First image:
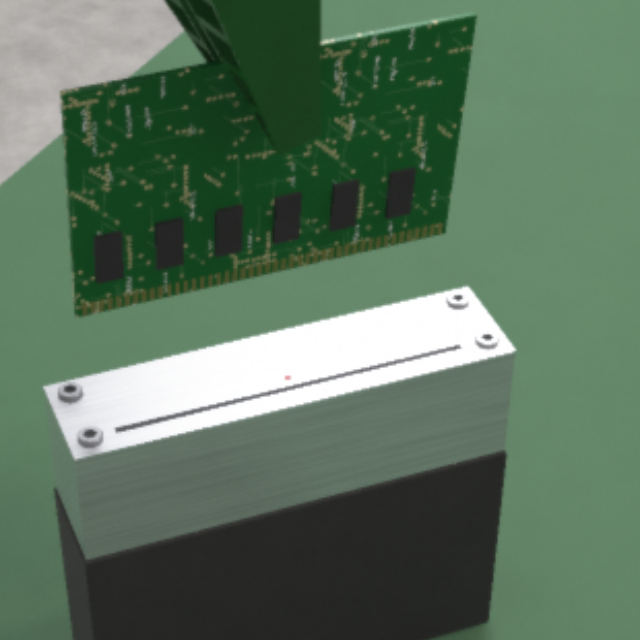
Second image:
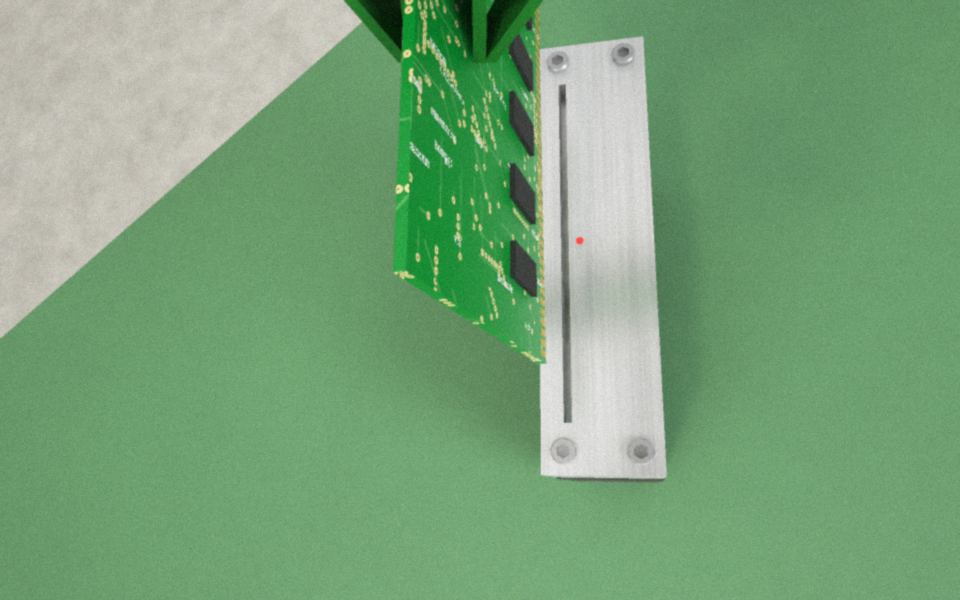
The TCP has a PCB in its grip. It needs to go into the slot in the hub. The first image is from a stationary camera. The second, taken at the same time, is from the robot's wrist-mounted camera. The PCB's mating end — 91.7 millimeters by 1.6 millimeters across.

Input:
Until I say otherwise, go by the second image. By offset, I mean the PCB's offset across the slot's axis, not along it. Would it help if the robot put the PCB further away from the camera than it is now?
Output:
No
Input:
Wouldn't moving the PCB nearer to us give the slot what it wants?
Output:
Yes
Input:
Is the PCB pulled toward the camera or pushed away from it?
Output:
pushed
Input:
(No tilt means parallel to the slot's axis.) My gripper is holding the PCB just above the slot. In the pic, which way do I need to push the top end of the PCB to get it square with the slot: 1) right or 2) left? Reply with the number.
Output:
1
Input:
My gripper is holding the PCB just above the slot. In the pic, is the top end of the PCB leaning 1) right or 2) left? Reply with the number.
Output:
2
